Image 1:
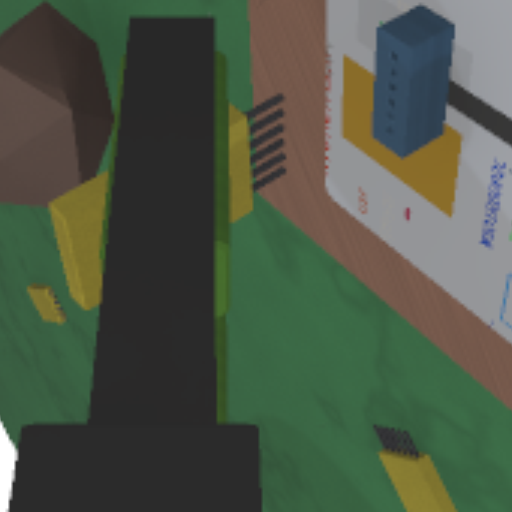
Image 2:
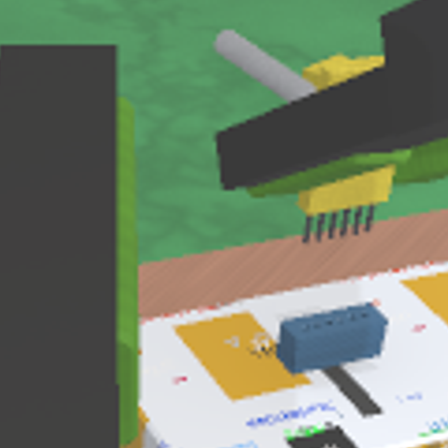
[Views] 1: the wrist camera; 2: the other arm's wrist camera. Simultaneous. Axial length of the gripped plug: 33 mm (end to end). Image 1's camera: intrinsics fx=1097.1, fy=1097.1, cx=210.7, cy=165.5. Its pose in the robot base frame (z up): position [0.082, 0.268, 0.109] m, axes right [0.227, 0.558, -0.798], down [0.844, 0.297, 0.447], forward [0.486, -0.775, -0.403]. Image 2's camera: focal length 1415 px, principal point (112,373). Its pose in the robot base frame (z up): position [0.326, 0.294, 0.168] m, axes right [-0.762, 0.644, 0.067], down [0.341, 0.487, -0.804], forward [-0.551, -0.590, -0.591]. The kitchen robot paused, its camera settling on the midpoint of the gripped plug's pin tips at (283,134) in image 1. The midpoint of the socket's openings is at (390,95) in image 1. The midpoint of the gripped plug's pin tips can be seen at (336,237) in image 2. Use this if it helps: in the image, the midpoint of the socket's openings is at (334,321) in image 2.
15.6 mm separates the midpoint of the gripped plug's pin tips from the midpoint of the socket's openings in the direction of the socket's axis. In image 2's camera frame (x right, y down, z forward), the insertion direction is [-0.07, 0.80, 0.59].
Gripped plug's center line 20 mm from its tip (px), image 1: (158,206)
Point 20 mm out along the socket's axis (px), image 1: (274,161)
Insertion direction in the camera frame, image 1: [0.80, -0.45, 0.40]
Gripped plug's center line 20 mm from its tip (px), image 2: (355,135)
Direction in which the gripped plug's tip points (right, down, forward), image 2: [-0.06, 0.80, 0.60]
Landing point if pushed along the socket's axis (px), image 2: (322,310)
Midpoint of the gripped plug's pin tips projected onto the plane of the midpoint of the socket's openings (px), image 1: (371,84)
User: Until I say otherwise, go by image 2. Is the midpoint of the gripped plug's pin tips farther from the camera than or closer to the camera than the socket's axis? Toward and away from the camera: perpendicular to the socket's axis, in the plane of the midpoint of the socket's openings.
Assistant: Farther
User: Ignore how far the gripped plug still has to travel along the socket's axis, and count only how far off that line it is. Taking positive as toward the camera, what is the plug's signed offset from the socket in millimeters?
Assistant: -2.7 mm
